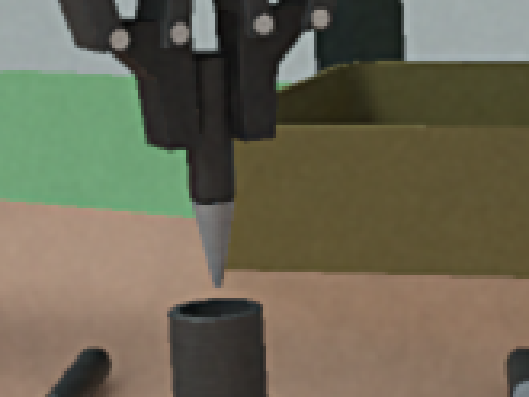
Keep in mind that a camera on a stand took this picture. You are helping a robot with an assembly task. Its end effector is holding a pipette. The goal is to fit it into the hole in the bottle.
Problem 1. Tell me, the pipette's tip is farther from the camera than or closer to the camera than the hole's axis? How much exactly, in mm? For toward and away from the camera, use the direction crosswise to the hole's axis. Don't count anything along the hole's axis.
Unclear from this view: probably between 7 mm closer and 7 mm farther. I'd look again from closer, or from another side.
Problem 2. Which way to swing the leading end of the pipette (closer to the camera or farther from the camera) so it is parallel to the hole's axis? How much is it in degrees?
0 deg
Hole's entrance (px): [215, 308]
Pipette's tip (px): [218, 287]
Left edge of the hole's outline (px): [177, 310]
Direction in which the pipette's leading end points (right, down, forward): [0.05, 0.99, 0.13]
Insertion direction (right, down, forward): [0.05, 0.99, 0.13]
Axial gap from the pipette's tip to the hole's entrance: 5 mm
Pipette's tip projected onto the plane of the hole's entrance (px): [219, 307]
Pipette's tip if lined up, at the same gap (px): [213, 287]
